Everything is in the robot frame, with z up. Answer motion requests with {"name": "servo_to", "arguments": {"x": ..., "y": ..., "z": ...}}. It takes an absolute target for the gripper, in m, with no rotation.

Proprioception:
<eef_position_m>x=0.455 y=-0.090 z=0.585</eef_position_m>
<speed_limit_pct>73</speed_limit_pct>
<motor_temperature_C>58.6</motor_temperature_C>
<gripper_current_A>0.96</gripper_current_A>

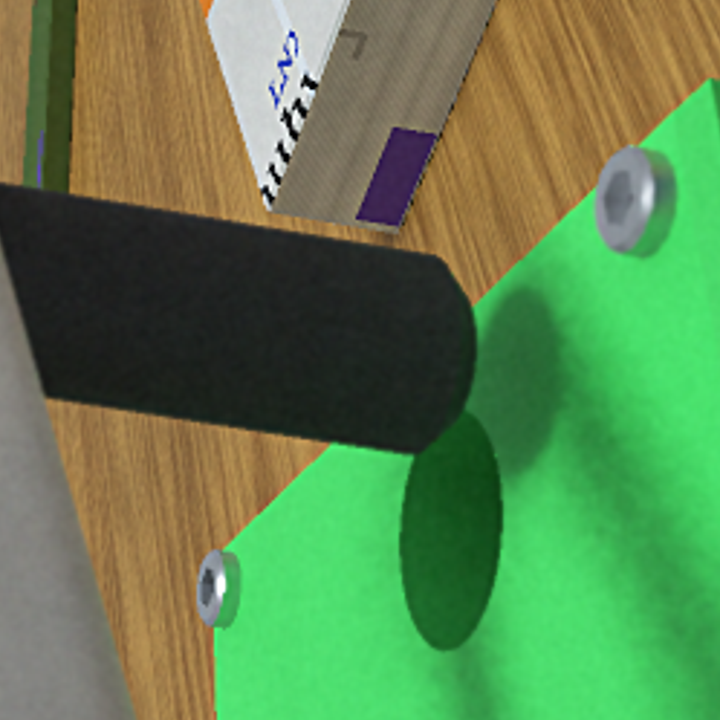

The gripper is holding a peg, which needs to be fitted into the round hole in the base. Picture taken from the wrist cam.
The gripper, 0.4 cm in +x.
{"name": "servo_to", "arguments": {"x": 0.459, "y": -0.090, "z": 0.585}}
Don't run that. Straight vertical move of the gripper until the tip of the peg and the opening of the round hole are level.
{"name": "servo_to", "arguments": {"x": 0.455, "y": -0.090, "z": 0.580}}
